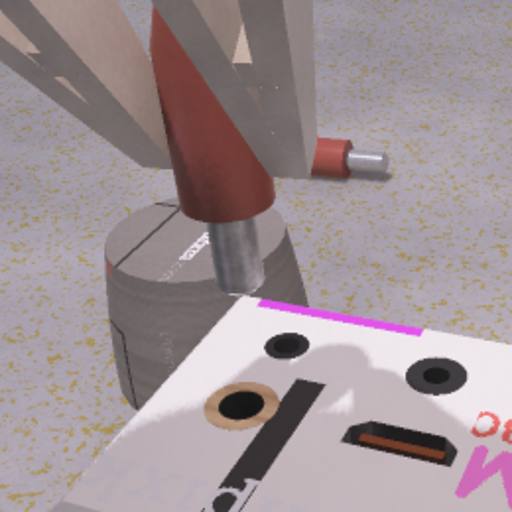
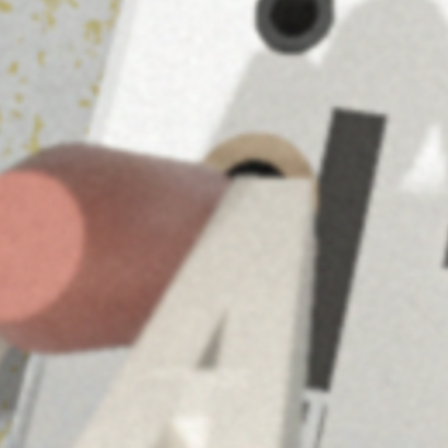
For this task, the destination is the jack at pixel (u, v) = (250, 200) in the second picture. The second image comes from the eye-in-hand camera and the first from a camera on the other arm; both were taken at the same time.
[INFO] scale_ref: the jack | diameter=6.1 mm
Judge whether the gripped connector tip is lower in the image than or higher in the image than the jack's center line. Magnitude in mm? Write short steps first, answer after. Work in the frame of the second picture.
Tip at [222, 251], jack at [250, 200]
Gap along the axis ≈ 21.2 mm
Pushed straight in, it lands at [301, 253]
Its miss has a component of 52.3 px toward the bottom of the picture
Scale that way ≈ 14.16 px/mm
Offset = 52.3 / 14.16 = 3.7 mm
Answer: lower, 3.7 mm
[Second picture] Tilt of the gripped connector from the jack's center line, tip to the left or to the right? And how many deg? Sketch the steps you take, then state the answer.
Tip at [222, 251]
30 mm back along its center line: [49, 246]
If it were straight, that would be at [54, 247]
The difference has a component of 4.4 px to the left
At about 20.02 px/mm, that's 4.4 / 20.02 = 0.2 mm
Its rear end leans asin(0.2 / 30) = 0° that way
Answer: 0 degrees
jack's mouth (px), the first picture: [241, 405]
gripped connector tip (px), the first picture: [241, 287]
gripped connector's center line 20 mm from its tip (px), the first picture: [215, 120]
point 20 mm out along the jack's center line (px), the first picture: [220, 276]
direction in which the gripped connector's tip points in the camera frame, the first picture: [0.04, 0.79, 0.61]
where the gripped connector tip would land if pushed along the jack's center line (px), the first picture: [262, 426]
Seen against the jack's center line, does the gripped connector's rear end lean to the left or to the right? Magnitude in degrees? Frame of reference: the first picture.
0 degrees
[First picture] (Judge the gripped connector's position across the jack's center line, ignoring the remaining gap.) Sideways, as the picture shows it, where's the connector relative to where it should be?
Too far right
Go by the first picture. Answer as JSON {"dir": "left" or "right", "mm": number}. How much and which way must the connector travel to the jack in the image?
{"dir": "left", "mm": 2.3}
